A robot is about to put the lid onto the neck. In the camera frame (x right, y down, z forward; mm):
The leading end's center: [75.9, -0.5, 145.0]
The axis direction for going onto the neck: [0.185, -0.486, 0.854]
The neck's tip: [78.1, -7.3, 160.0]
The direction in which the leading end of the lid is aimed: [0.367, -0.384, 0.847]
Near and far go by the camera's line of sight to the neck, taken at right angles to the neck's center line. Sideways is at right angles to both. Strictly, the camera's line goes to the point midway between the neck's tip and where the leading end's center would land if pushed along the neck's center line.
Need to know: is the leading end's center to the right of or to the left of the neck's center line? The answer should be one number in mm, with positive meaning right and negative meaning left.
1.5
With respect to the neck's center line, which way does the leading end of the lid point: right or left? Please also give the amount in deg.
Right, 6.1°
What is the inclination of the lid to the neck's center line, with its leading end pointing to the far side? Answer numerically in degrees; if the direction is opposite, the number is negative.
10.3
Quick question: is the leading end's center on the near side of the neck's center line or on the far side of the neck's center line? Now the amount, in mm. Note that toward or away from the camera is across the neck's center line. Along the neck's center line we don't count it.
Near side, 0.8 mm
